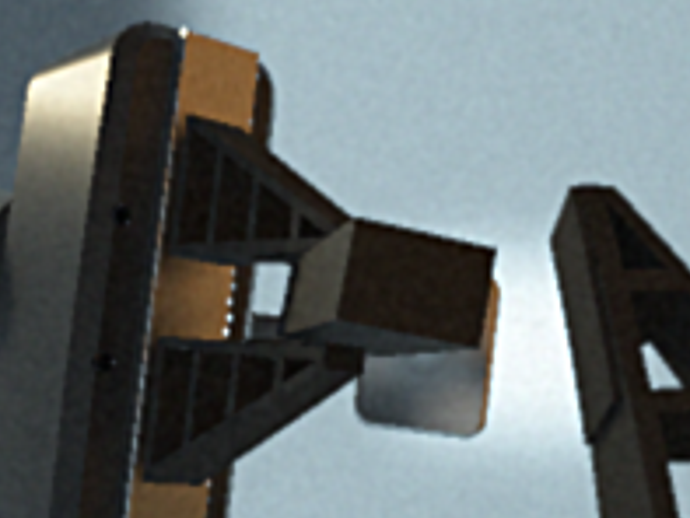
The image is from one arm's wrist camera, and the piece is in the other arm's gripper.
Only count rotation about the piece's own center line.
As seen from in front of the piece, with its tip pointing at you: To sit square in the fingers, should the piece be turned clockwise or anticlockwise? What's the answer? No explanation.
anticlockwise
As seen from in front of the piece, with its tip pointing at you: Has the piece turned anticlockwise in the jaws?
no
